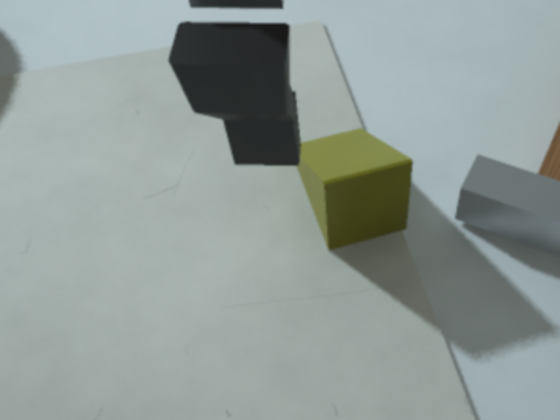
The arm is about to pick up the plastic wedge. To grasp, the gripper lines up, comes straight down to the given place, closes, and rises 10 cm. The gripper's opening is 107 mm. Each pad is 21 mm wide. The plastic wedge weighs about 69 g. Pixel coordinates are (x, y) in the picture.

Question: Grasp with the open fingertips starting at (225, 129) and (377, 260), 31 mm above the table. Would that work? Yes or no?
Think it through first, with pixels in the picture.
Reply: Way in: clear.
The fingers overlap it by 18 mm from their tips.
They meet a corner or a slope.
That's too steep for friction to hold.
Answer: No
